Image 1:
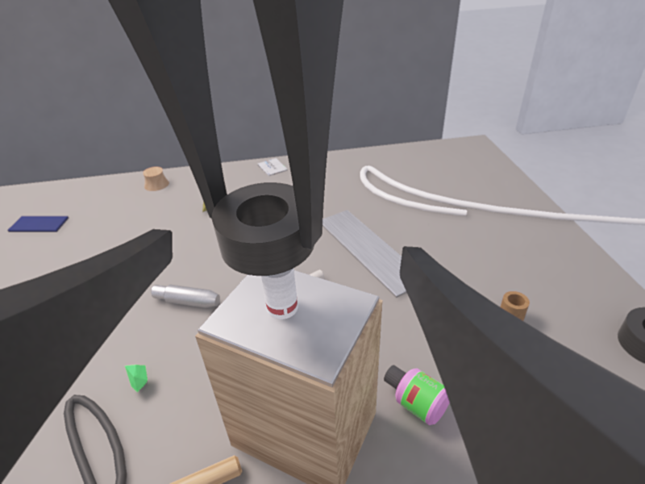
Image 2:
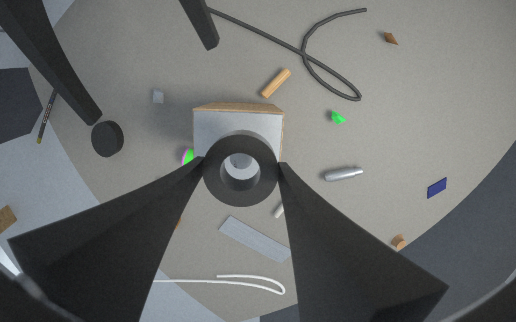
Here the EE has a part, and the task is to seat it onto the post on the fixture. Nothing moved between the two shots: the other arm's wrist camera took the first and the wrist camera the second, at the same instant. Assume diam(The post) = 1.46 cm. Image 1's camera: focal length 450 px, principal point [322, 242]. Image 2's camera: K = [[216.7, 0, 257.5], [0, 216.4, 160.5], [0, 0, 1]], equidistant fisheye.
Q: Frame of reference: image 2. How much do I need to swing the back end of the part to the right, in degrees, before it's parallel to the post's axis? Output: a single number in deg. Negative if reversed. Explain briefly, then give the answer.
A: Leading end at [242, 163]
10 mm back along its center line: [240, 168]
If it were straight, that would be at [241, 169]
The difference has a component of 0.3 px to the left
At about 1.87 px/mm, that's 0.3 / 1.87 = 0.2 mm
Its back end leans asin(0.2 / 10) = 1° that way, so its leading end points to the right
Answer: 1

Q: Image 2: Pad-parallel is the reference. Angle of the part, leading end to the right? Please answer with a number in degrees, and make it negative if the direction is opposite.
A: 0

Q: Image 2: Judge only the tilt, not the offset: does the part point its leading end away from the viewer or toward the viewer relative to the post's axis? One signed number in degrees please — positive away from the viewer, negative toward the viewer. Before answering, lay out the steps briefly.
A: Leading end at [242, 163]
10 mm back along its center line: [240, 168]
If it were straight, that would be at [241, 169]
The difference has a component of 0.7 px toward the viewer
At about 1.74 px/mm, that's 0.7 / 1.74 = 0.4 mm
Its back end leans asin(0.4 / 10) = 2° that way, so its leading end points away from the viewer
Answer: 2

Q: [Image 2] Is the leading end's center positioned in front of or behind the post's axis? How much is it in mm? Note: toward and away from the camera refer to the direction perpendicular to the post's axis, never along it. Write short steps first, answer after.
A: Image 2: leading end at [242, 163], post at [241, 158]
Image 1: leading end at [268, 243], post at [276, 266]
Let g be the gap along the axis, d the offset away from image 2's camera, and s the offset to the right in image 2
s ≈ 1.1 mm
In image 2 it looks 2.4 mm out along the axis: 0.32 g + 0.95 d - 0.01 s = 2.4
In image 1 it looks 10.1 mm out along the axis: 0.76 g + 0.47 d + 0.45 s = 10.1
Solving: g = 14.0 mm, d = -2.2 mm
Answer: in front, 2.2 mm
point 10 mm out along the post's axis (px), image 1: [274, 248]
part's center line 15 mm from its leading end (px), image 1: [263, 214]
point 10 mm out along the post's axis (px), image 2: [240, 163]
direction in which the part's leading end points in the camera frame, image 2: [-0.01, -0.28, 0.96]
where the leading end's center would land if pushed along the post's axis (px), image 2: [243, 156]
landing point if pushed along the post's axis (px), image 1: [271, 268]
